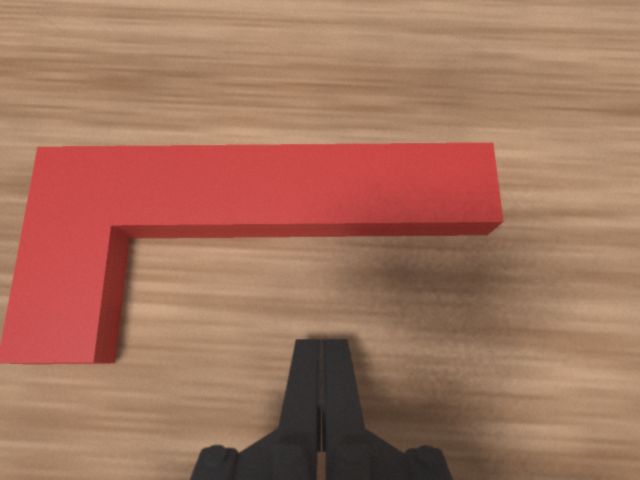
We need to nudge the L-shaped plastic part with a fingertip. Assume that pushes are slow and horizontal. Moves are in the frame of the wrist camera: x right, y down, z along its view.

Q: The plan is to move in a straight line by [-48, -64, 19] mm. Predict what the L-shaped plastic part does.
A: It slides along with almost no turn.
